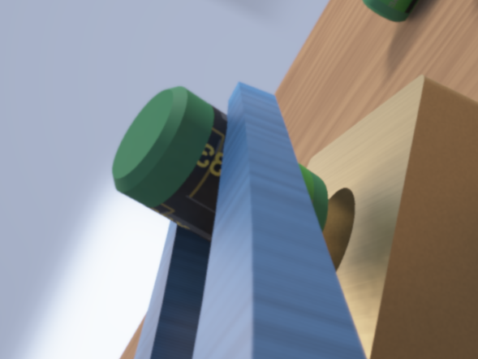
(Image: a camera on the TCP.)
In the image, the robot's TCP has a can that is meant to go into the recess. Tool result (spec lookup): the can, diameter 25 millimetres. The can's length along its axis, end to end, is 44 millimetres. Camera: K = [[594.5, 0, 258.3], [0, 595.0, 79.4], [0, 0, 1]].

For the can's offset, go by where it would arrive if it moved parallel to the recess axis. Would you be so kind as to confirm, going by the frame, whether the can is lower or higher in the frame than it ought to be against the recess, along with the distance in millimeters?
Higher, 1 mm
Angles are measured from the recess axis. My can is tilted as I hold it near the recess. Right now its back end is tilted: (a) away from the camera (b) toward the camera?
b
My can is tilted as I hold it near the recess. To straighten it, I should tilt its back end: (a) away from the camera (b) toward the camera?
a
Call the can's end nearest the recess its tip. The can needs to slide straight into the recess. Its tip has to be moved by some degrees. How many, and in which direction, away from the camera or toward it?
17 degrees, toward the camera.
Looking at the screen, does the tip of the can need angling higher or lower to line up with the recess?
Higher
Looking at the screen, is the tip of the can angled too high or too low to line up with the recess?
Too low
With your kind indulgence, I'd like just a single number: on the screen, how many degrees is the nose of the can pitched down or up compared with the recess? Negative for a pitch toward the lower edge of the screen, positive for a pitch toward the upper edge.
-6°
